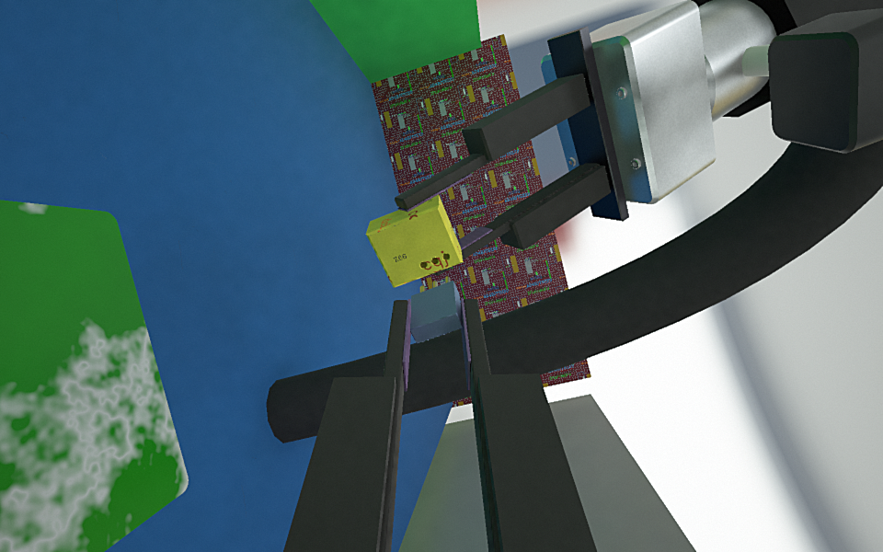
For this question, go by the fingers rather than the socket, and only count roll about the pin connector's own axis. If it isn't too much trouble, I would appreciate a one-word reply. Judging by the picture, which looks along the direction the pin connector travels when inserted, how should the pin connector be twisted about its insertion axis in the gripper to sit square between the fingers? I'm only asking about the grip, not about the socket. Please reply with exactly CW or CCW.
CW
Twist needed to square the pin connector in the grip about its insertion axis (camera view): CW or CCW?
CW
